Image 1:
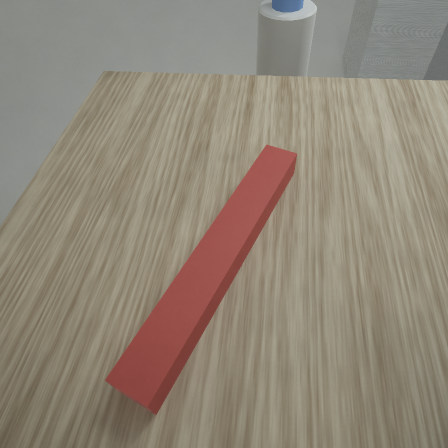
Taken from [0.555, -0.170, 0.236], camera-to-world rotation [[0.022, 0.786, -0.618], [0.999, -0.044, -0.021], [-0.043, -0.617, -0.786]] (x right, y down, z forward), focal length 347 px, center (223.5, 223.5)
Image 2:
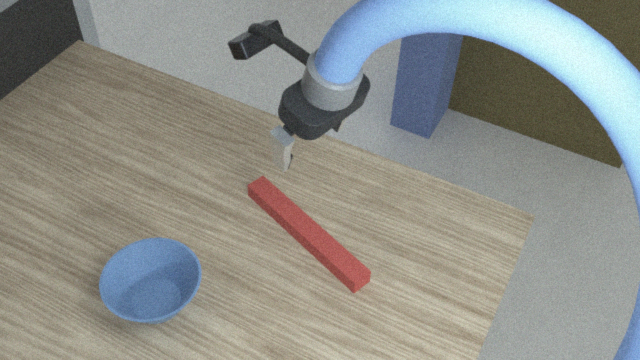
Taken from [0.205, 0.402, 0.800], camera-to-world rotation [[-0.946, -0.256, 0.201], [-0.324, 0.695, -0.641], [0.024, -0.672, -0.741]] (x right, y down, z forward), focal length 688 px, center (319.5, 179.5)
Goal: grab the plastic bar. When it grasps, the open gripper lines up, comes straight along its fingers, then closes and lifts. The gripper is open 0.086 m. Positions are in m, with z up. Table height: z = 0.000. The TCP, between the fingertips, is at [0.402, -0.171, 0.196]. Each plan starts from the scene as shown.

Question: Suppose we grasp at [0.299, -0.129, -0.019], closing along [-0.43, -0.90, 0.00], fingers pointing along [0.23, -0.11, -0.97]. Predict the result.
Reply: A finger hits the table on the way in.

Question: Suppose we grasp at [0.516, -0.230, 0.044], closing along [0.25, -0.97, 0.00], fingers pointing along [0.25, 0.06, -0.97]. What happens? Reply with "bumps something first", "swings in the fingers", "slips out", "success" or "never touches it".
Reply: never touches it

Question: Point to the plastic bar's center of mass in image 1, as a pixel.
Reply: [223, 251]

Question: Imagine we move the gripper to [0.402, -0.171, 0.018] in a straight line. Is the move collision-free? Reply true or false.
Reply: true

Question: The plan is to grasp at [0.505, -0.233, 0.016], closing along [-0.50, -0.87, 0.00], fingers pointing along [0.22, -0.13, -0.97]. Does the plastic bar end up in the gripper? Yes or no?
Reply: Yes

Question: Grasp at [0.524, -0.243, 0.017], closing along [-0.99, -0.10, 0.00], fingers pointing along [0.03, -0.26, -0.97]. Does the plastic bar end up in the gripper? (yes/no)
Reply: no

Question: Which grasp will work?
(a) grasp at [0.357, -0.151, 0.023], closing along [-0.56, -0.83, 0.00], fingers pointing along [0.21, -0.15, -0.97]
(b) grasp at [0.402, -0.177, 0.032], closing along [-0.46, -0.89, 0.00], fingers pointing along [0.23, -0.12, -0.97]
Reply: (a)

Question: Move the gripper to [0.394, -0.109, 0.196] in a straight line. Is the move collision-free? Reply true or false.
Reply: true

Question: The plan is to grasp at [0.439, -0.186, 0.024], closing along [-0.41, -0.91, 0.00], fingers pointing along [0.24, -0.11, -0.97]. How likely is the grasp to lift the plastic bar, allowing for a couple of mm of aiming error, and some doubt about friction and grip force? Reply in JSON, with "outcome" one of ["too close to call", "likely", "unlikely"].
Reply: {"outcome": "too close to call"}
